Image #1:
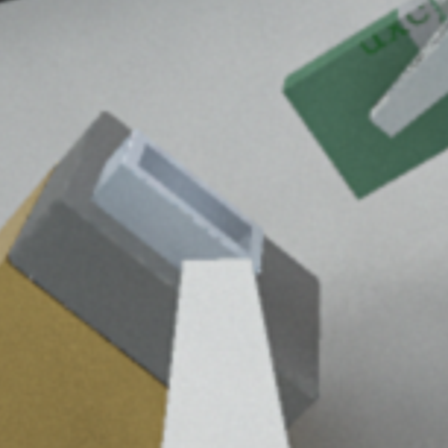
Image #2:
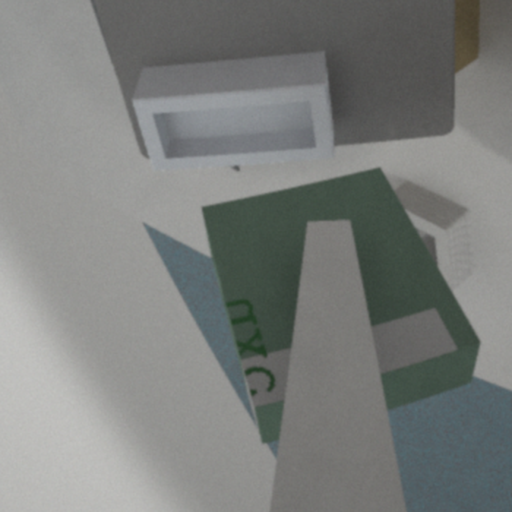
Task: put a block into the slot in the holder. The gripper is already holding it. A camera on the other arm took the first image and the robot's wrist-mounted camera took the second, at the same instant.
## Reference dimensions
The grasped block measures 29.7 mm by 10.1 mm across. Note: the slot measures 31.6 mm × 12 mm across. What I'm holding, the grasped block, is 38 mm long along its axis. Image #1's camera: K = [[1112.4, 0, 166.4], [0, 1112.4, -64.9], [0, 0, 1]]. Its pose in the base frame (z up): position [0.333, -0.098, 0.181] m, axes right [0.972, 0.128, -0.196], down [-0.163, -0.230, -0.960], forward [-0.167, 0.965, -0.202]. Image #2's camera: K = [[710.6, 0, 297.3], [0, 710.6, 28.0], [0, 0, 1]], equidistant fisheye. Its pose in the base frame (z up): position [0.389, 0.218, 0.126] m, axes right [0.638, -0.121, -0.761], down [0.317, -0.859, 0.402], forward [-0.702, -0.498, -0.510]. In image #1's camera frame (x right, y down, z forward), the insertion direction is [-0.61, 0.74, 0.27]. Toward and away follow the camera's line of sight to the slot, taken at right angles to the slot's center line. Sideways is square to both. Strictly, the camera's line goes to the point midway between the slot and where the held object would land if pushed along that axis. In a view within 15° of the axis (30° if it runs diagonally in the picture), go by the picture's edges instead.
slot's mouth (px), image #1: (196, 197)
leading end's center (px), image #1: (320, 138)
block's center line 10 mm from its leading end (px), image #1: (358, 115)
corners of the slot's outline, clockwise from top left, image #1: (146, 142), (252, 227), (249, 253), (137, 165)
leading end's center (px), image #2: (294, 209)
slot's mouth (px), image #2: (234, 131)
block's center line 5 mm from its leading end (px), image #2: (302, 229)
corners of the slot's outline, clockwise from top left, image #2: (152, 113), (310, 100), (316, 147), (165, 158)
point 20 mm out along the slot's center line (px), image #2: (226, 201)
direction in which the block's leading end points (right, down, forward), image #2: [-0.27, -0.46, 0.84]
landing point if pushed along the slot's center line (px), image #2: (295, 107)
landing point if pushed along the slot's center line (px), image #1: (242, 222)

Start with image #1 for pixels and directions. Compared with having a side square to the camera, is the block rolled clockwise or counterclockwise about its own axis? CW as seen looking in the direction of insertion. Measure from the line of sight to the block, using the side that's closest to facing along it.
counterclockwise

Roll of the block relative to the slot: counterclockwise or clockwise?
clockwise

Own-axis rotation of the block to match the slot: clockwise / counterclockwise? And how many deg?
counterclockwise, 3.5°

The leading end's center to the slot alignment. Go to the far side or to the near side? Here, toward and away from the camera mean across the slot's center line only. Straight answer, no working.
near side

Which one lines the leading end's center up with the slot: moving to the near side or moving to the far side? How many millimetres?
near side, 8 mm

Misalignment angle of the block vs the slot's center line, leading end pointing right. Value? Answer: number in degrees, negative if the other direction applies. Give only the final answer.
-15.4
